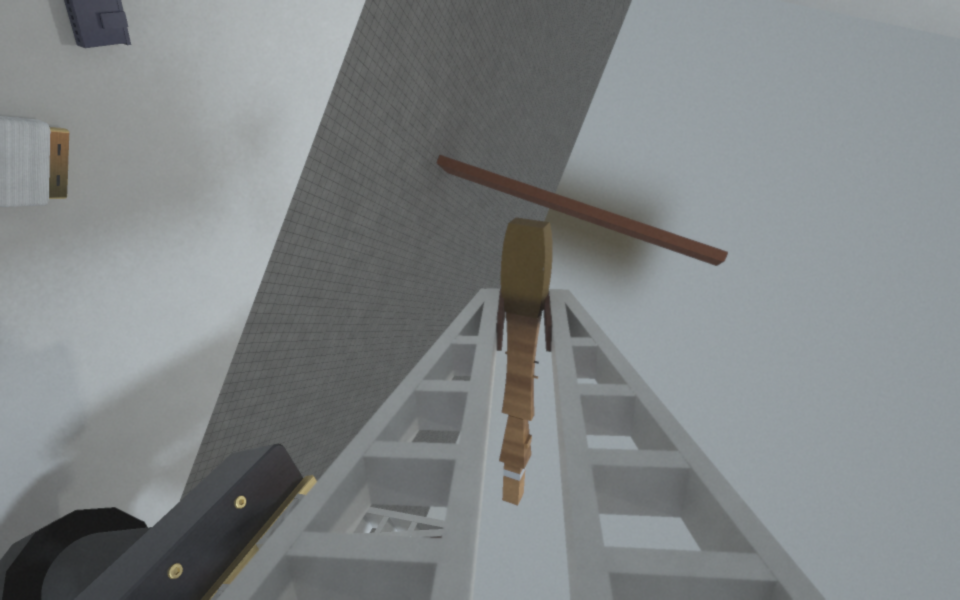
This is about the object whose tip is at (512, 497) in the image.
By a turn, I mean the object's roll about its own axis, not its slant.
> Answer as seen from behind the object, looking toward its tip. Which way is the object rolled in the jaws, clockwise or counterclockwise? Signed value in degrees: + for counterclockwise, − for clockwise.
-19.1
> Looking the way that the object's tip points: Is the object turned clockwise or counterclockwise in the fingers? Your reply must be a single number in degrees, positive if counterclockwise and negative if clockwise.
-19.1
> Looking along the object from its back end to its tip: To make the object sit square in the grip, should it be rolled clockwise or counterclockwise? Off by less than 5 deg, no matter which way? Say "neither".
counterclockwise
